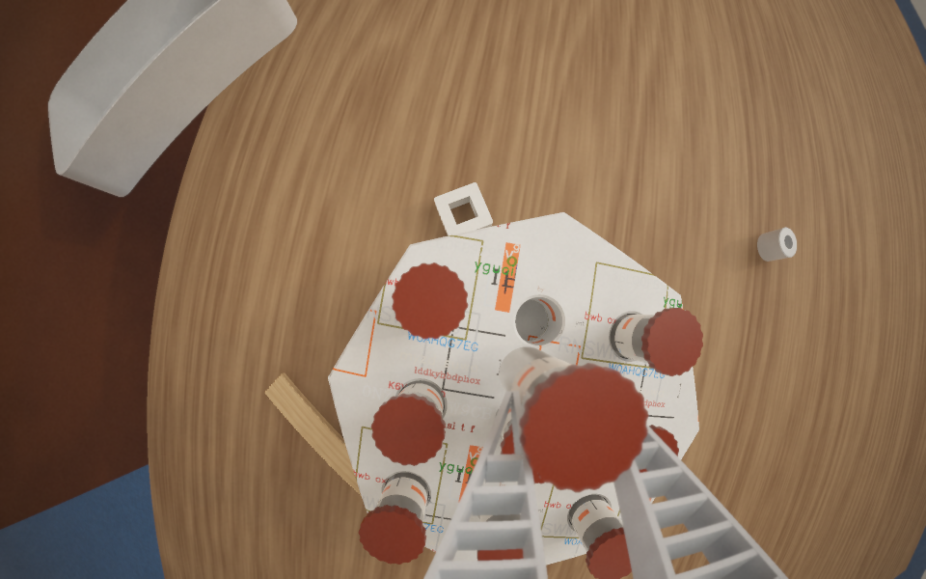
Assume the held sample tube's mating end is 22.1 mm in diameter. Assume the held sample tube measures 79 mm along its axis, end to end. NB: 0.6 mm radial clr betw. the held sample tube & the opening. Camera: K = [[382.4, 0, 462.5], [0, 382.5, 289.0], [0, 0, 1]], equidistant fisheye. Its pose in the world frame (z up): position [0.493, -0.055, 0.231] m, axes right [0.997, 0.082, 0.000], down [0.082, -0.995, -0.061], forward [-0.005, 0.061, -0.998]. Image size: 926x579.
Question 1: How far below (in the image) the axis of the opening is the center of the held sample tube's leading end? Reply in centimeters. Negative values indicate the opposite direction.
2.05

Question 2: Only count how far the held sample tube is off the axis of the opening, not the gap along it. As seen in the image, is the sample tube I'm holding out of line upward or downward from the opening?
downward

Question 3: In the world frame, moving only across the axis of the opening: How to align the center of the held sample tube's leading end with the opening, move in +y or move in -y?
+y

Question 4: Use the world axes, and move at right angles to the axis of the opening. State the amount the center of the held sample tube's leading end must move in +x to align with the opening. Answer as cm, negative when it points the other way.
0.95

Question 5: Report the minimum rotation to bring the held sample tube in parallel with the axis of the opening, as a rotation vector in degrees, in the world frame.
[0, 0, 0]

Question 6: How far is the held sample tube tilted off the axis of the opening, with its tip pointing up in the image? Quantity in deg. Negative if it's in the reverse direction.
0

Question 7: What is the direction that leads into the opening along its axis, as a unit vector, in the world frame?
[0.00, 0.00, -1.00]

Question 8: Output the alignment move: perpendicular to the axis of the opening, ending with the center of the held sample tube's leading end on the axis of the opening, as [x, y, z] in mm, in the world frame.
[9.5, 21.3, 0.0]

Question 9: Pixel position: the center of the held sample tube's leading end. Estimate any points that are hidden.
(525, 373)

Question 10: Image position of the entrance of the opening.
(539, 321)

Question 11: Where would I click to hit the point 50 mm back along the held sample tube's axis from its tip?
(555, 401)

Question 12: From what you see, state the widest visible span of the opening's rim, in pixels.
49 px

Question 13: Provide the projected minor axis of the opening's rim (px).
47 px

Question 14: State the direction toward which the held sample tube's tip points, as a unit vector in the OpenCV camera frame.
[0.00, 0.06, 1.00]

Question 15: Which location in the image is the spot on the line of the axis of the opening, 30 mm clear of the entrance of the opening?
(554, 322)

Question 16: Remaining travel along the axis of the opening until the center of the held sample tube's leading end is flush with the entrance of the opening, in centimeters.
Unclear when looking along the axis: about 2.40 to 4.30 cm. A look from the side would settle it.

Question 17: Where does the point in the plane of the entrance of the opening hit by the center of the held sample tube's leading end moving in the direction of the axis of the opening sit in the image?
(516, 364)
